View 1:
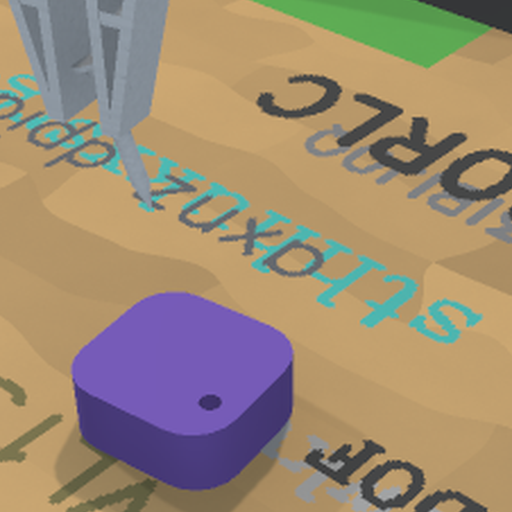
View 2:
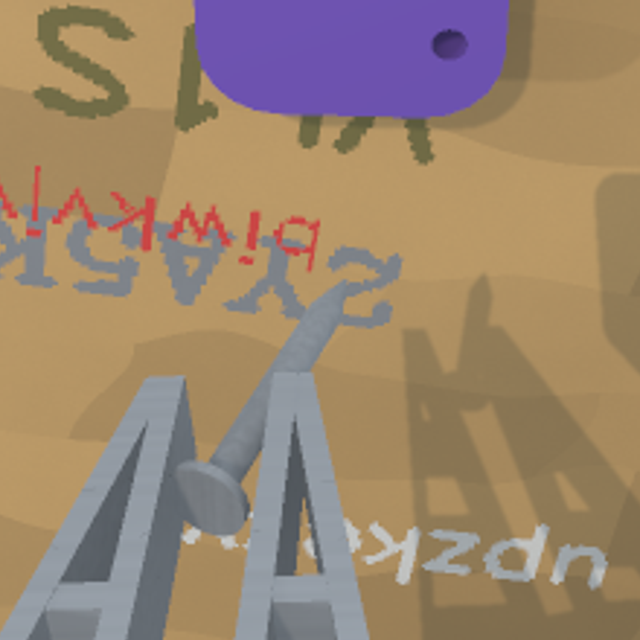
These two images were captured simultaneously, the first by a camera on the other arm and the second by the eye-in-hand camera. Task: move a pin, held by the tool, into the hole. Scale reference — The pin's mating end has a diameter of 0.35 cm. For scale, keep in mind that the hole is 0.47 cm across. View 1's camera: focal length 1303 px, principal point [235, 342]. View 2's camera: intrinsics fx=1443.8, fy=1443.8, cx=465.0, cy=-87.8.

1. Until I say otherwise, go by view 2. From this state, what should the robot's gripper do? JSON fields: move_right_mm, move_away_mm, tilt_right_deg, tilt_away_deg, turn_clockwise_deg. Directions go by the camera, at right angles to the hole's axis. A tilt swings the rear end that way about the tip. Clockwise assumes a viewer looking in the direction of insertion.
{"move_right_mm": 10.9, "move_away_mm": -0.8, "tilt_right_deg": 21, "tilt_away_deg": -1, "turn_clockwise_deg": 0}
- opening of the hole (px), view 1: [210, 402]
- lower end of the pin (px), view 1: [150, 207]
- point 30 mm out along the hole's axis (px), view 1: [204, 287]
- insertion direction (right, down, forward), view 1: [0.03, 0.76, 0.65]
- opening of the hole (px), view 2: [449, 45]
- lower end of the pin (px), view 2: [346, 280]
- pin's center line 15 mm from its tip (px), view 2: [281, 382]
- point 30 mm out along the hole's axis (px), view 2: [451, 189]
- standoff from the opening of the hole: 44.6 mm
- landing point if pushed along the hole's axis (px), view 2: [365, 47]
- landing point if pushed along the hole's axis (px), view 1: [165, 384]

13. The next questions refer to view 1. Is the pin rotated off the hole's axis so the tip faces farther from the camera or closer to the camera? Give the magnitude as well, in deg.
13 degrees closer

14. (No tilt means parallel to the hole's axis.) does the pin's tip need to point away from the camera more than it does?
yes
